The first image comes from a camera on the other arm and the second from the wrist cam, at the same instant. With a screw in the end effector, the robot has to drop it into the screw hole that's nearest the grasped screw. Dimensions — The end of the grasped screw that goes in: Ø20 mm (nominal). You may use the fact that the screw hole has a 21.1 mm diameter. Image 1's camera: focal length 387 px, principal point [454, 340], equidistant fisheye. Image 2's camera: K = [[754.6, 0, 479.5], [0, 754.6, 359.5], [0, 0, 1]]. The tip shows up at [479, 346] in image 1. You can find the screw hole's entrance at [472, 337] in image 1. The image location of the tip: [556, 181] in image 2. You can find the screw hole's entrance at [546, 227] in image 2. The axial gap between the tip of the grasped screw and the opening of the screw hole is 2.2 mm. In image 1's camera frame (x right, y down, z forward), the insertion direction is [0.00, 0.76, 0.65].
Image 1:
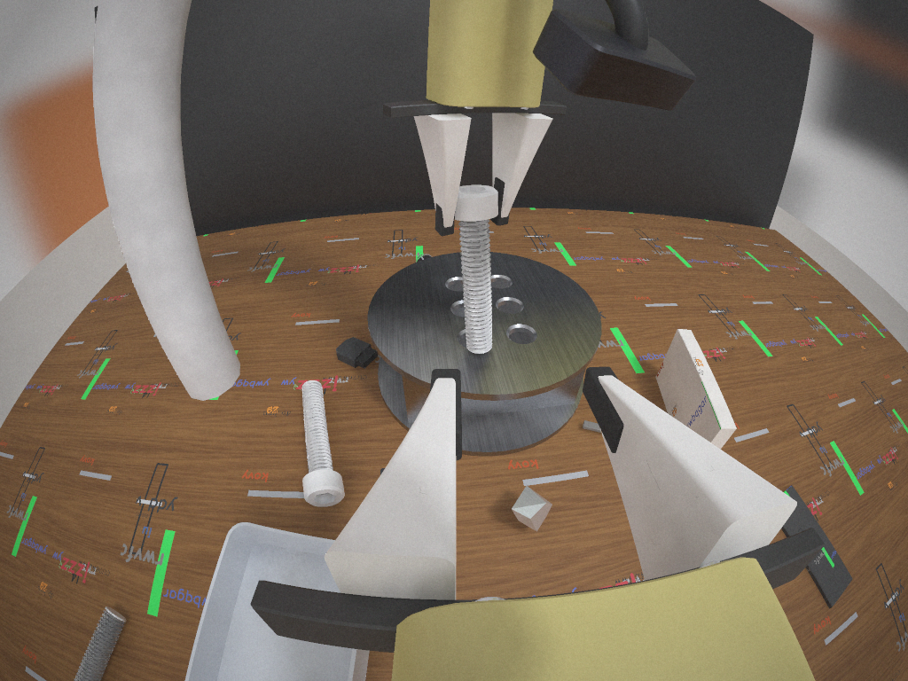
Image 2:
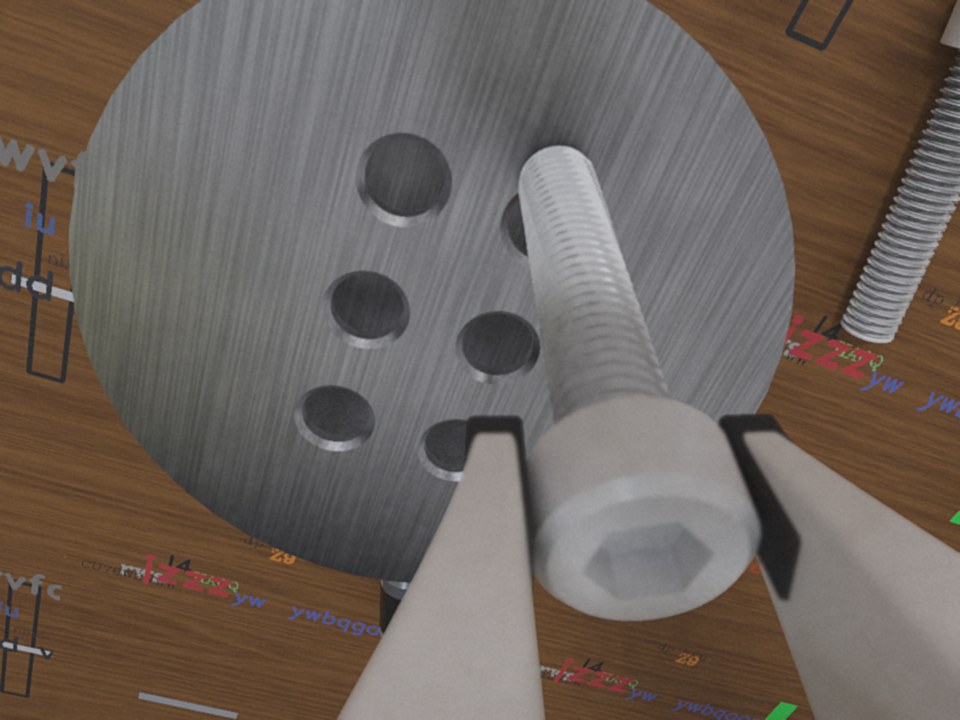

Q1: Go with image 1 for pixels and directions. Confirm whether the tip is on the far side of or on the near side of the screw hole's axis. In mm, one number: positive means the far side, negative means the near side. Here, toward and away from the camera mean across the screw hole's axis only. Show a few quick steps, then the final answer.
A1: Image 1: tip at [479, 346], screw hole at [472, 337]
Image 2: tip at [556, 181], screw hole at [546, 227]
Let g be the gap along the axis, d the offset away from image 1's camera, and s the offset to the right in image 1
s ≈ 5.4 mm
In image 1 it looks -6.3 mm out along the axis: 0.76 g + 0.64 d - 0.01 s = -6.3
In image 2 it looks 5.0 mm across the axis (right is positive): -0.71 d - 0.7 s = 5.0
Solving: g = 2.2 mm, d = -12.4 mm
Answer: -12.4
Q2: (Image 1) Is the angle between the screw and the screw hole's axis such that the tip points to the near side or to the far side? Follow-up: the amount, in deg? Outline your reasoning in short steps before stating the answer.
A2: If it were straight, the screw would be seen about 49° from end-on
It's seen about 55° from end-on
Its back end leans 55 - 49 = 6° to the far side, so its tip points to the near side
Answer: 6 degrees to the near side
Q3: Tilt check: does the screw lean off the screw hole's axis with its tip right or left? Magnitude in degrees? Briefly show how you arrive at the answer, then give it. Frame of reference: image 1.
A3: Tip at [479, 346]
50 mm back along its center line: [477, 287]
If it were straight, that would be at [482, 290]
The difference has a component of 5.9 px left
At about 1.47 px/mm, that's 5.9 / 1.47 = 4.0 mm
Its back end leans asin(4.0 / 50) = 5° that way, so its tip points right
Answer: 5 degrees right
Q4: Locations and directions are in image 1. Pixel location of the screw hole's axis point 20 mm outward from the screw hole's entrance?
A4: [473, 317]
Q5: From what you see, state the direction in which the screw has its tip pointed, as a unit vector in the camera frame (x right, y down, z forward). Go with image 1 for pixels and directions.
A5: [0.07, 0.82, 0.56]
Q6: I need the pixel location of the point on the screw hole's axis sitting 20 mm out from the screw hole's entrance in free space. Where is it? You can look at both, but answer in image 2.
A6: [553, 257]
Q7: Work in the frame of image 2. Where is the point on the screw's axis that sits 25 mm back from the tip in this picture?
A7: [567, 228]
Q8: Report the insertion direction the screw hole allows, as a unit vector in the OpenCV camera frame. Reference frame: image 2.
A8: [-0.01, -0.51, 0.86]
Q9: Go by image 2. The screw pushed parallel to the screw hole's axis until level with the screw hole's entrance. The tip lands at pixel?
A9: [555, 178]
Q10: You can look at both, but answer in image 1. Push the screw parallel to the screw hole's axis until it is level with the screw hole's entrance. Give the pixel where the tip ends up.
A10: [479, 348]
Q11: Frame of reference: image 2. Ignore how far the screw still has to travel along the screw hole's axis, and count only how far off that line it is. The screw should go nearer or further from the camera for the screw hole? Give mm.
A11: Further, 12.3 mm.
